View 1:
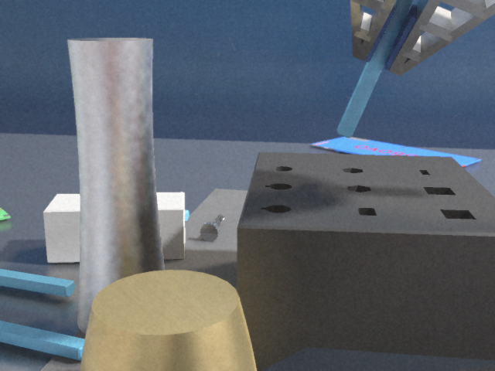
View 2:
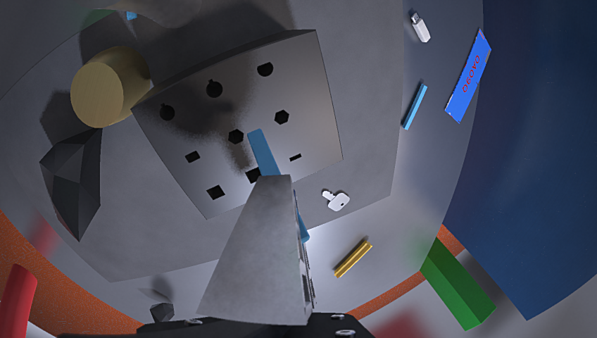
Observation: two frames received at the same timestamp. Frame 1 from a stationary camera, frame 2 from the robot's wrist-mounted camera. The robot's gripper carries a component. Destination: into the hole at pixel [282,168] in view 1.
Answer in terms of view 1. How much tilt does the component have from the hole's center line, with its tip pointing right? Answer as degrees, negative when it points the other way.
-21
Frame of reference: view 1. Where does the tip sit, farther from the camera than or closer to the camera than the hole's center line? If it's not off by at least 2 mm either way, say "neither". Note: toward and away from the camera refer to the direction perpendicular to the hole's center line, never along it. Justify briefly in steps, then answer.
View 1: tip at (341, 134), hole at (282, 168)
View 2: tip at (254, 132), hole at (265, 68)
Let g be the gap along the axis, d the offset away from view 1's camera, and s the offset to the right in view 1
s ≈ 22.2 mm
In view 1 it looks 13.0 mm out along the axis: 0.97 g + 0.24 d - 0.01 s = 13.0
In view 2 it looks 26.0 mm across the axis (down is positive): -0.81 d + 0.58 s = 26.0
Solving: g = 17.6 mm, d = -16.2 mm
Answer: Closer
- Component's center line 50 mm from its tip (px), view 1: (401, 2)
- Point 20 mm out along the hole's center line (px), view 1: (283, 119)
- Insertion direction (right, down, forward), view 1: [-0.01, 0.96, 0.27]
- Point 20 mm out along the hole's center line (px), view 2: (274, 75)
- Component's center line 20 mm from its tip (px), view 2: (268, 167)
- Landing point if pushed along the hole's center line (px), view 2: (248, 119)
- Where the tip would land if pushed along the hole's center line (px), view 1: (339, 180)
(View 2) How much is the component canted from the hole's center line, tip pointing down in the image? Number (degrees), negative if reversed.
-20
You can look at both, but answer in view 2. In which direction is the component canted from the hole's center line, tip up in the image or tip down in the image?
Up
